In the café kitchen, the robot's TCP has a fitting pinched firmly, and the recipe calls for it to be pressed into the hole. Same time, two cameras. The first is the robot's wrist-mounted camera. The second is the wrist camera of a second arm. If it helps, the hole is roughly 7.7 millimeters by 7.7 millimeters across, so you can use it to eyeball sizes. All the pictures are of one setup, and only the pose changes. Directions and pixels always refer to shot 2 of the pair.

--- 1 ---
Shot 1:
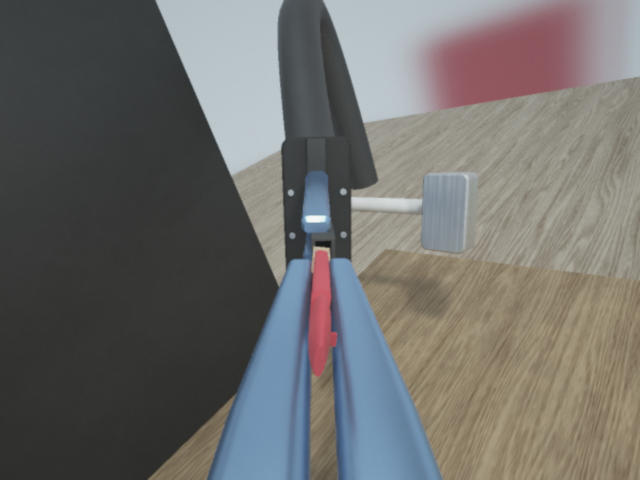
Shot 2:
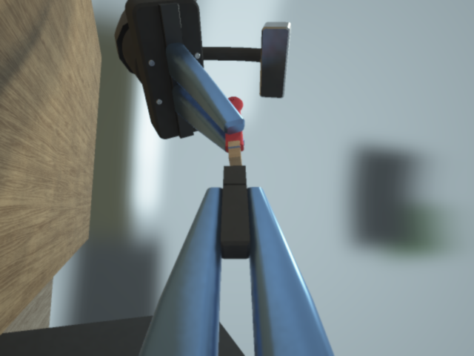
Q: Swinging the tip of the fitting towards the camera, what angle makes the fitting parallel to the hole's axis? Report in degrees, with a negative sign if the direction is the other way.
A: 0
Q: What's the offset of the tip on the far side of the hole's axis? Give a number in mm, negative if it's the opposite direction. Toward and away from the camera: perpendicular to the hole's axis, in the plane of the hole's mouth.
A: 1.3
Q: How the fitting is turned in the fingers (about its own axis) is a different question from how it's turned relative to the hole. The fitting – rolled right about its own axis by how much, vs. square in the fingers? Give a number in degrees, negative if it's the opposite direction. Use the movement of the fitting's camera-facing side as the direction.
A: -7
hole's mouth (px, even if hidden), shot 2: [234, 173]
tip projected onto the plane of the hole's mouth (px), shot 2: [235, 175]
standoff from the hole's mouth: 11.9 mm

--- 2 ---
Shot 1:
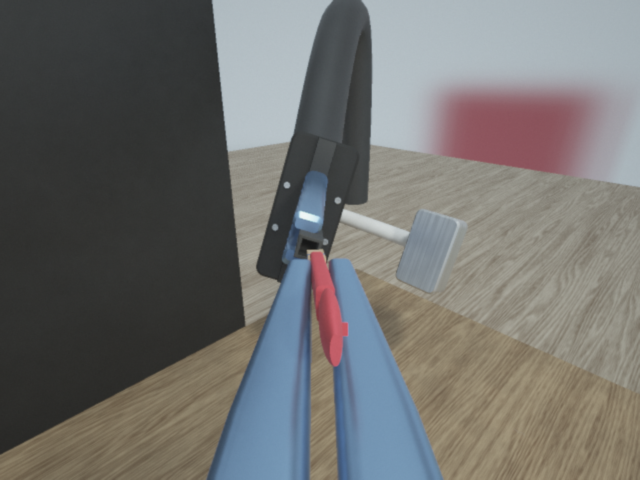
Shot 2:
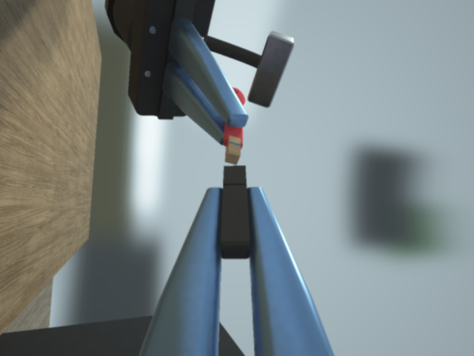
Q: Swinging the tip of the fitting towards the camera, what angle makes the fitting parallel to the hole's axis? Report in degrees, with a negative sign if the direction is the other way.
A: 2
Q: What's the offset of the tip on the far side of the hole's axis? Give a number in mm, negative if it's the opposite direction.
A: -3.4
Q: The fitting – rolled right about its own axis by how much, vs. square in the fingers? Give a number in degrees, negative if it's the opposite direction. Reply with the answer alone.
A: 0
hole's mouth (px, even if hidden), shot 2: [234, 173]
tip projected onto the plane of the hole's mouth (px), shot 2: [232, 168]
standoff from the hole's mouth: 7.9 mm

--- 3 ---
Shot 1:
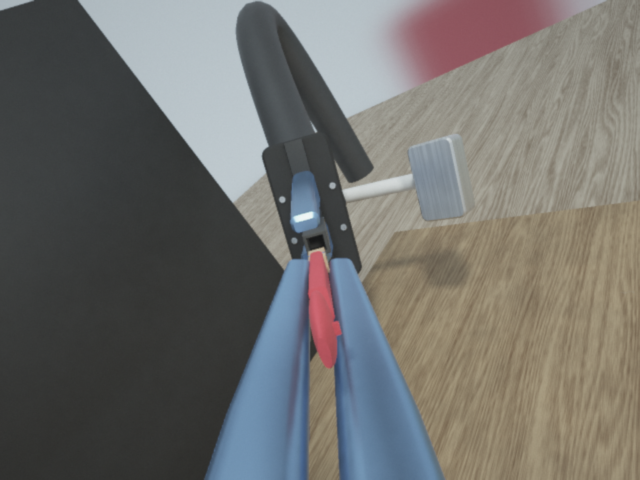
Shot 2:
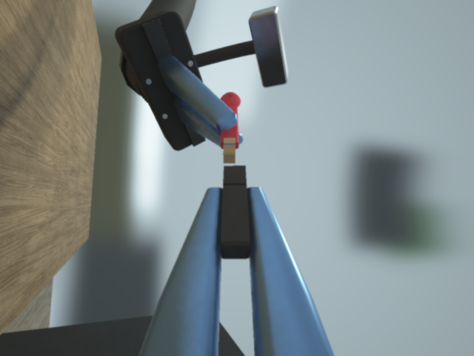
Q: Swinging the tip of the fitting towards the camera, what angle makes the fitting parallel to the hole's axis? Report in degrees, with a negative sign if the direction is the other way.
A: 1
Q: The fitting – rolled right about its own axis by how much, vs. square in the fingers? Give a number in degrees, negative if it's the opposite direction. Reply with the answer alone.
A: 15
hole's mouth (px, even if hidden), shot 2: [234, 173]
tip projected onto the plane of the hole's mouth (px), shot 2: [229, 173]
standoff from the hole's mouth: 12.8 mm

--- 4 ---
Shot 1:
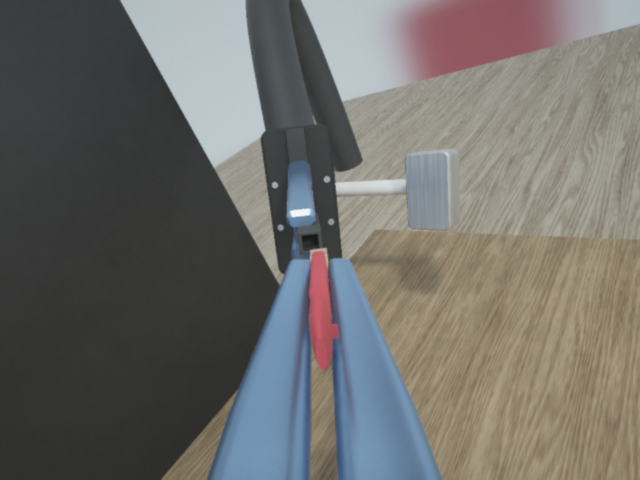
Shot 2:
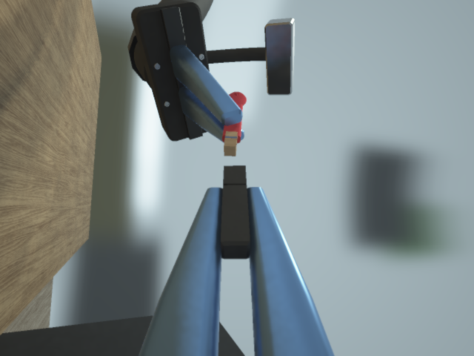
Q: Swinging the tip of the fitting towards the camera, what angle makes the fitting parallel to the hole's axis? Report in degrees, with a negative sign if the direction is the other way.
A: -2
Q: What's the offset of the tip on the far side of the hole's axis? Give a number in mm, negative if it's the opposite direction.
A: -3.4
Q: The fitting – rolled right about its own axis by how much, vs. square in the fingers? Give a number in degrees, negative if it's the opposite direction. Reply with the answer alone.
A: 7
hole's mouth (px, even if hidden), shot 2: [234, 173]
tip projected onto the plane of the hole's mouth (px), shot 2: [229, 168]
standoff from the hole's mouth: 15.3 mm

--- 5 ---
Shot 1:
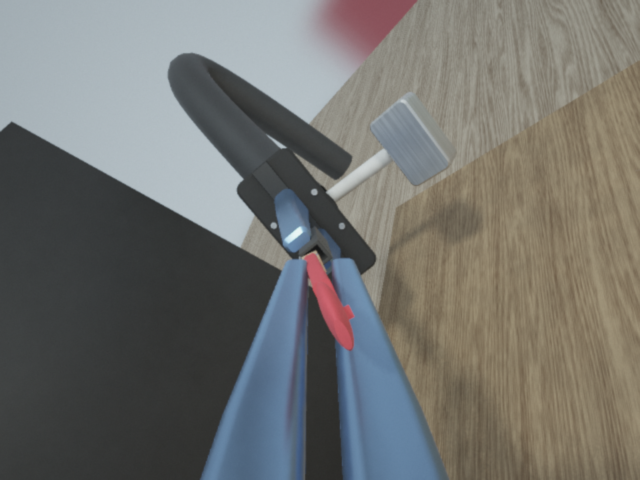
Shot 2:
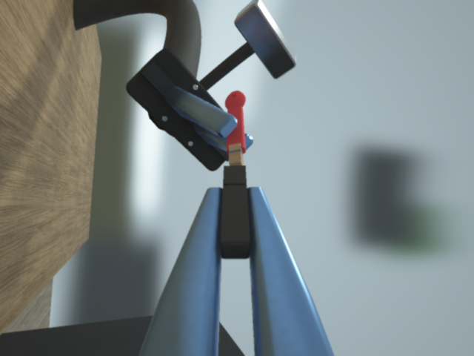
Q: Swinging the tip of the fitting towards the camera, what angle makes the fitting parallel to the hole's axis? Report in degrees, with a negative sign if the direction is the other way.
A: 4
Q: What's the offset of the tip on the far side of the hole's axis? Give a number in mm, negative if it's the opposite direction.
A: 1.6
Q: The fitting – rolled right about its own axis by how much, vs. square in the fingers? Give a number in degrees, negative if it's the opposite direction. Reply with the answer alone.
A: 24
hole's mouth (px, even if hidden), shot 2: [234, 173]
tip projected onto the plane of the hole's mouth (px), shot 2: [236, 176]
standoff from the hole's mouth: 7.7 mm

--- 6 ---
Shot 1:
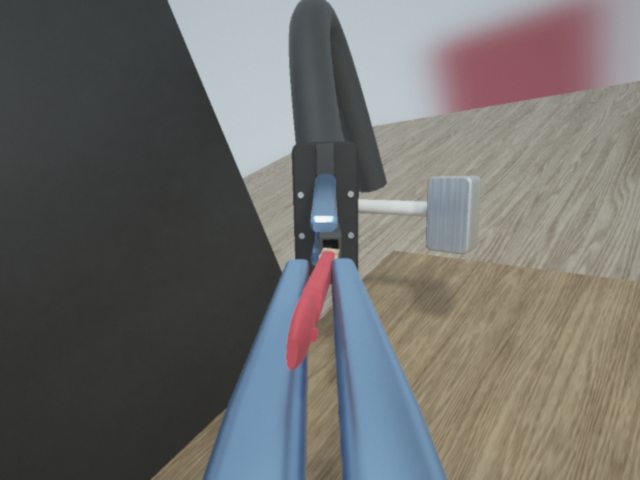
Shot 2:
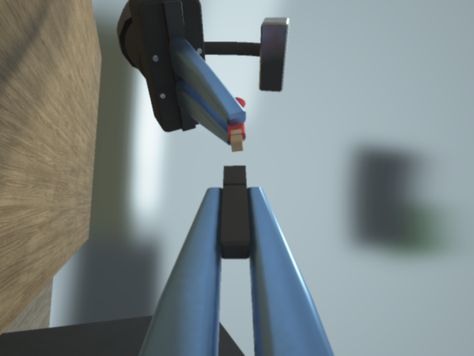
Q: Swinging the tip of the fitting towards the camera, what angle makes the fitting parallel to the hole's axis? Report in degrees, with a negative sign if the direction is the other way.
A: -6
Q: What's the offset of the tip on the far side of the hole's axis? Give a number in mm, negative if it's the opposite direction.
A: 0.0
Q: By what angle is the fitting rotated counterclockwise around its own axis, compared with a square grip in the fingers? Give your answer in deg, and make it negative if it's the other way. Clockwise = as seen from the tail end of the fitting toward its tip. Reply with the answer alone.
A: -6
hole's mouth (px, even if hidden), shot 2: [234, 173]
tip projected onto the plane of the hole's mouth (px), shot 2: [237, 173]
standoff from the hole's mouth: 24.9 mm
